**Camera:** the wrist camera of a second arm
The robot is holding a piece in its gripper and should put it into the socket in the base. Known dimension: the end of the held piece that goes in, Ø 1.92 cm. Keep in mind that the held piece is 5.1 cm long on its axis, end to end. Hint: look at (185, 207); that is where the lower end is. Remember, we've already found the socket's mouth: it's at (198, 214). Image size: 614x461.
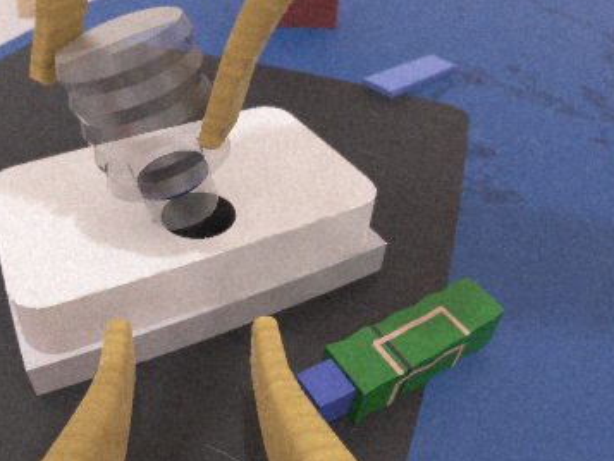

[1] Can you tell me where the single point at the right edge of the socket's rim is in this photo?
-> (235, 212)
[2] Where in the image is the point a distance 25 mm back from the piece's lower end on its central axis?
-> (154, 128)
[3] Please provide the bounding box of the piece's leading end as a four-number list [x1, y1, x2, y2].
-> [153, 187, 217, 229]
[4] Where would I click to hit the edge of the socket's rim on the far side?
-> (197, 192)
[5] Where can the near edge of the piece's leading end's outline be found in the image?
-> (185, 227)
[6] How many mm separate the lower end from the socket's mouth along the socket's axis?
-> 5 mm
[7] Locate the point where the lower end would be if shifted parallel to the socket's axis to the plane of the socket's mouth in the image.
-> (186, 222)
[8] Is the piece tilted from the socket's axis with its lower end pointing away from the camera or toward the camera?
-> Toward
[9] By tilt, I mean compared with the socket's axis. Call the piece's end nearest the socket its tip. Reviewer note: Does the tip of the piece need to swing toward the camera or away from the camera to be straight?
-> The tip needs to swing 2.6° away from the camera.
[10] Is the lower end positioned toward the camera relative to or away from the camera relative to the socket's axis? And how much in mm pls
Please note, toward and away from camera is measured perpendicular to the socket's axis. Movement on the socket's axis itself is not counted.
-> Toward, 3 mm
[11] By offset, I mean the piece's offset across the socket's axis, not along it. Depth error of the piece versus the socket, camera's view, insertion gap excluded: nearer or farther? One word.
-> nearer
